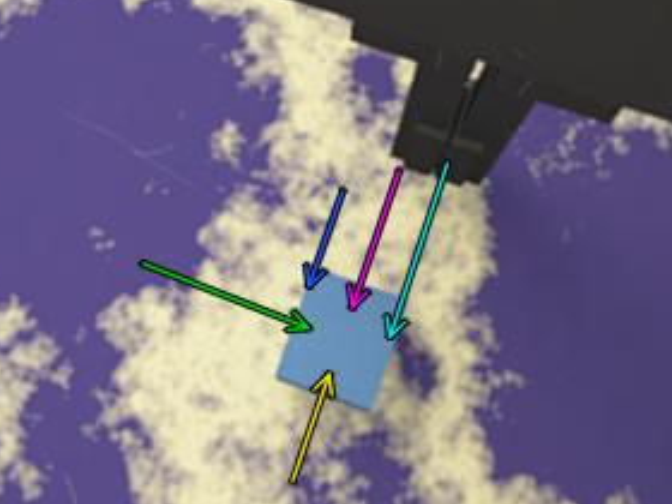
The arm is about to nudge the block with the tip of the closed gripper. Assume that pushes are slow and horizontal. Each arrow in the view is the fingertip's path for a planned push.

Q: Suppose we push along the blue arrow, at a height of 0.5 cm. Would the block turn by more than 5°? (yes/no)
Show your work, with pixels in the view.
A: The push goes from (343, 190) to (309, 286).
In the view, it goes mostly down.
The center of mass is at (340, 340).
The push's line passes left of the center of mass.
Pushing down, left of the center of mass, turns it counterclockwise.
Answer: yes
